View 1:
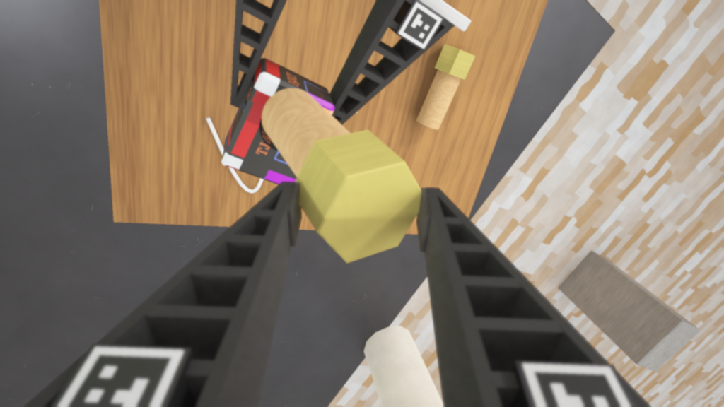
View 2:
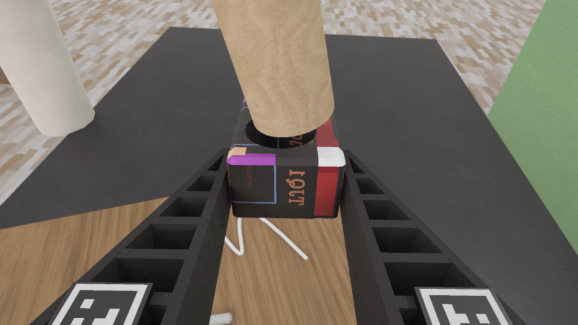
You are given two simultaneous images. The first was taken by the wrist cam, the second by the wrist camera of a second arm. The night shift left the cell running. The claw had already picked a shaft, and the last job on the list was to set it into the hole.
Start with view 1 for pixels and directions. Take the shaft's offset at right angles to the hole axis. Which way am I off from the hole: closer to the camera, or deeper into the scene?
Closer to the camera.
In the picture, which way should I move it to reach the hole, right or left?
left
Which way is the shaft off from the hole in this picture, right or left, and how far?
Right, 2.4 mm
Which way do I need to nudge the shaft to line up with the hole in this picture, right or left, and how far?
Left, 2.4 mm
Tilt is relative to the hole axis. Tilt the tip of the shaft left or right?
Right
